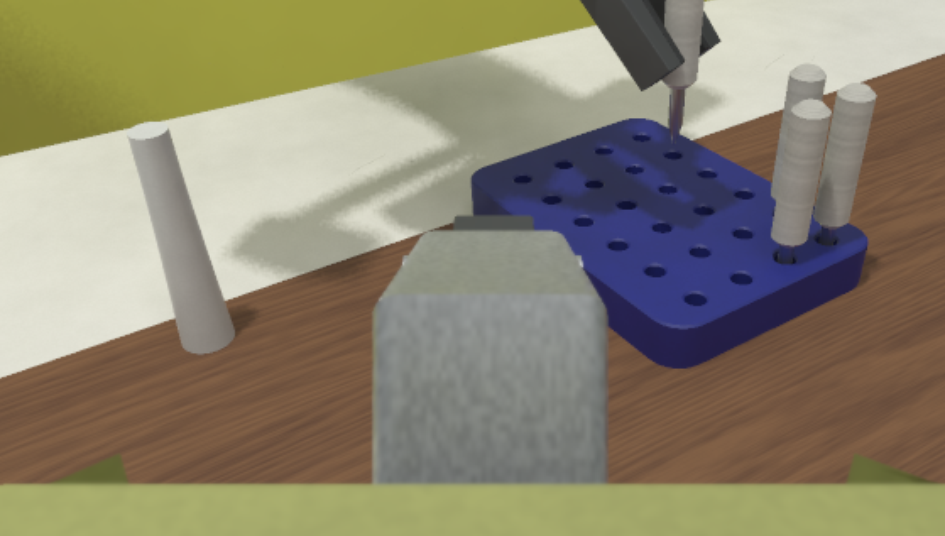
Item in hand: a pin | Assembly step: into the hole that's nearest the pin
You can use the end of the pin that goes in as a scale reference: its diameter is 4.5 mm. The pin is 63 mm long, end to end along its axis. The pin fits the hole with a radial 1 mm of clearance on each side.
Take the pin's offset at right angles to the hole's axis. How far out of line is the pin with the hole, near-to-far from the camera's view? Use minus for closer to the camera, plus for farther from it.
+2.2 mm

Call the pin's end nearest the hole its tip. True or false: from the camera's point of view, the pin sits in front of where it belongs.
False

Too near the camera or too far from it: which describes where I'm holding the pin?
Too far from it.

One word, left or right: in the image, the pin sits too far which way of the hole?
right
